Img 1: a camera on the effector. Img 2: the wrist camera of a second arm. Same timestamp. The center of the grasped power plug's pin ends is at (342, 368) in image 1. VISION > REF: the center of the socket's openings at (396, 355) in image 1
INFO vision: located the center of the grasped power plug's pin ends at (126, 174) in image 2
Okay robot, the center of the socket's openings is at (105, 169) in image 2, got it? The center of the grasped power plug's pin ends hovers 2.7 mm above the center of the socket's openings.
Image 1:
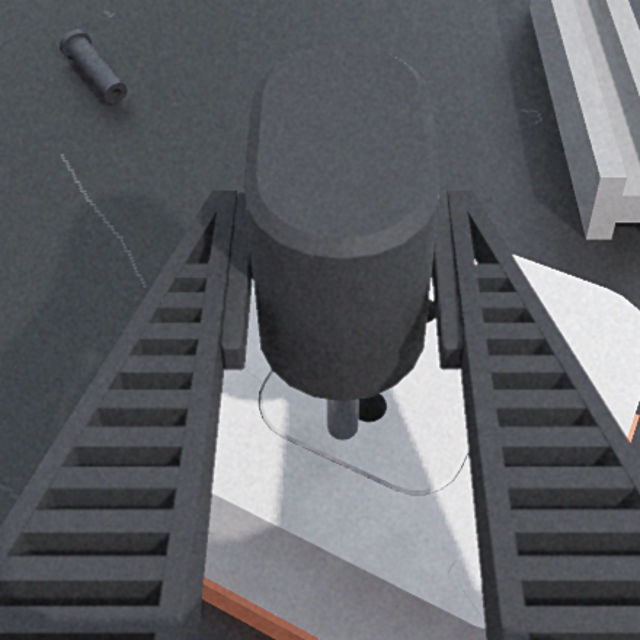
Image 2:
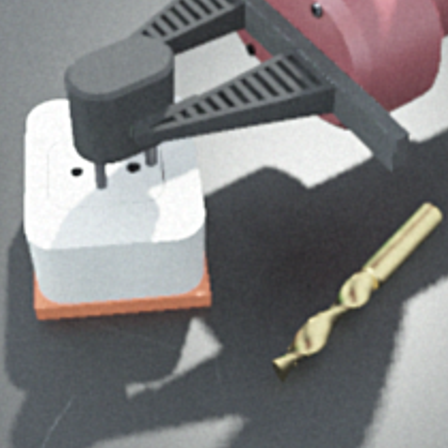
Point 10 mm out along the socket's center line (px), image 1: (397, 315)
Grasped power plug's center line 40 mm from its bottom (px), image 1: (342, 180)
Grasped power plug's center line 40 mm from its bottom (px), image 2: (120, 84)
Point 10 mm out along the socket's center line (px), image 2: (102, 149)
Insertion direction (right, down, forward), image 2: [0.01, 0.63, 0.78]
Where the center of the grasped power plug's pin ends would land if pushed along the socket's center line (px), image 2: (127, 180)
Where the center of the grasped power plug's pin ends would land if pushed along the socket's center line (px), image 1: (342, 378)

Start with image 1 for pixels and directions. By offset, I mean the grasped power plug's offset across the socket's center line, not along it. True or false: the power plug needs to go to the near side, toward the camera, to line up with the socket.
False

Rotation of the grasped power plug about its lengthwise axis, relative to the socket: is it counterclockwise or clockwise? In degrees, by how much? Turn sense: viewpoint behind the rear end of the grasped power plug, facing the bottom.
Counterclockwise, 27 degrees

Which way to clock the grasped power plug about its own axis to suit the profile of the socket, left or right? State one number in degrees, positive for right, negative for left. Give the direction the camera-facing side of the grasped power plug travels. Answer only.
-27

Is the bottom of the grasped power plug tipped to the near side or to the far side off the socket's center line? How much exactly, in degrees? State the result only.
Far side, 1 degree

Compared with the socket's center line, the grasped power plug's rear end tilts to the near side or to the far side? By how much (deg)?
Near side, 1 degree

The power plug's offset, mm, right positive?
-8 mm

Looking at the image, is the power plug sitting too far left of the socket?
Yes

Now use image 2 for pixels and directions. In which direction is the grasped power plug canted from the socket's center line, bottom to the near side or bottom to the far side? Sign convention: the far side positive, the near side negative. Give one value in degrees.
-1
